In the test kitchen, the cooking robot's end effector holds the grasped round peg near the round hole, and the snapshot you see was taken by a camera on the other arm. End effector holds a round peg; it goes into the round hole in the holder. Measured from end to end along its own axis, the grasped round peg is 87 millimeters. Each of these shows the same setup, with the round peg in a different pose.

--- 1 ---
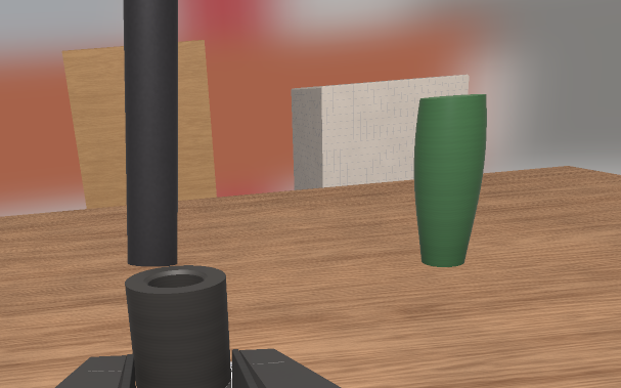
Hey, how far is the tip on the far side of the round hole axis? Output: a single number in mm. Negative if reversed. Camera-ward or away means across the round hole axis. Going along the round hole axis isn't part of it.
10
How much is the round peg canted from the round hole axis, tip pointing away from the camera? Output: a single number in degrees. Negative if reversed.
-6.3
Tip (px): (152, 263)

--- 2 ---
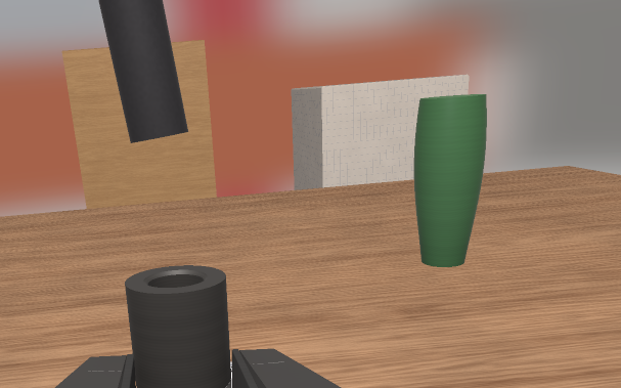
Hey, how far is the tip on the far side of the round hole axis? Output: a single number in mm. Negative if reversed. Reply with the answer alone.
-2
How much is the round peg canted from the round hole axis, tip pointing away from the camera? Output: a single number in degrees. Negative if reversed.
-2.8
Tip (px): (159, 137)

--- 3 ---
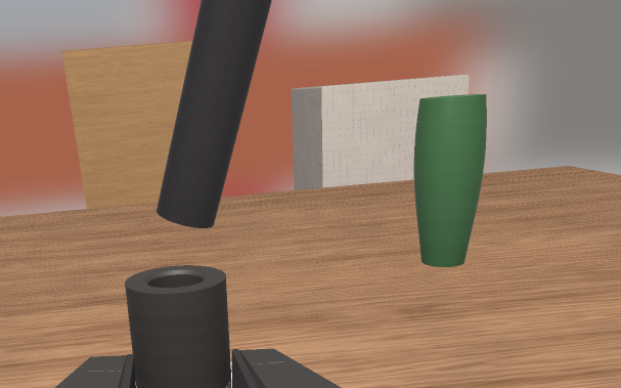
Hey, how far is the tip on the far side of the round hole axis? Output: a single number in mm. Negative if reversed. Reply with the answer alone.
-7
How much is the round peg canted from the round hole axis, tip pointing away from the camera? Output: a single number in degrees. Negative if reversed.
7.2
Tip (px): (185, 217)

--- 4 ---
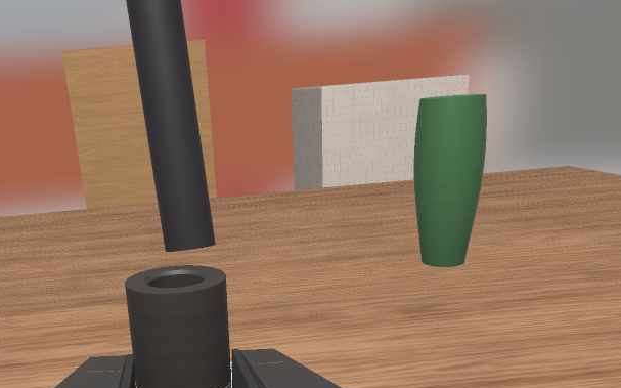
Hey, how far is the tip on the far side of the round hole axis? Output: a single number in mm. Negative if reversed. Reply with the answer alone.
8
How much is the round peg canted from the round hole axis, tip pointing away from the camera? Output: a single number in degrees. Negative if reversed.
-9.5
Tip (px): (190, 248)

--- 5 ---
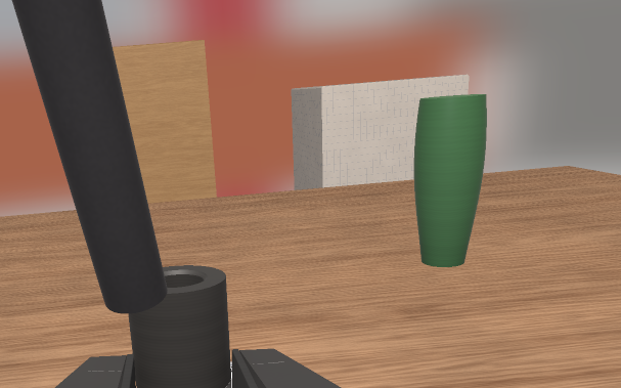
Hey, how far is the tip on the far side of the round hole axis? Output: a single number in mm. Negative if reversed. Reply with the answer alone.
-18
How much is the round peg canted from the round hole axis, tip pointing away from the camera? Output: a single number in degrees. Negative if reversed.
15.1
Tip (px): (136, 295)

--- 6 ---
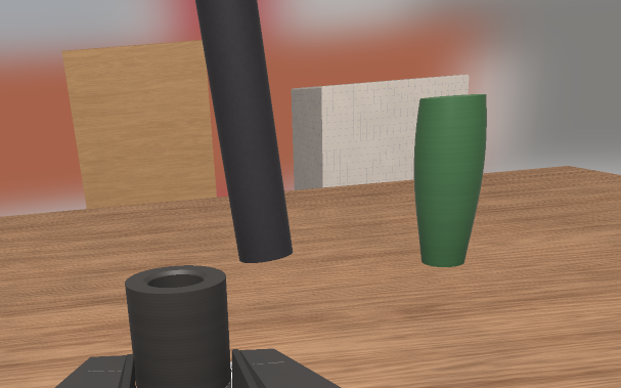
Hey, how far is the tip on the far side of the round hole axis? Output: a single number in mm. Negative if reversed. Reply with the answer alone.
1
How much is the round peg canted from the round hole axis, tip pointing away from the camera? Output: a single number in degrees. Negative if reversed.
-2.3
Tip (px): (266, 255)

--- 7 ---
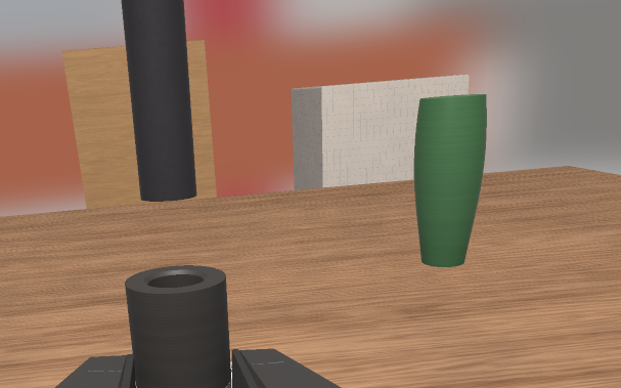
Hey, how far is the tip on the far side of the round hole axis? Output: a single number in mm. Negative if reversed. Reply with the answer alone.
0
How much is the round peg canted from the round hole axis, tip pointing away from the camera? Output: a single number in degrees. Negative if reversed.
0.0
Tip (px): (168, 197)
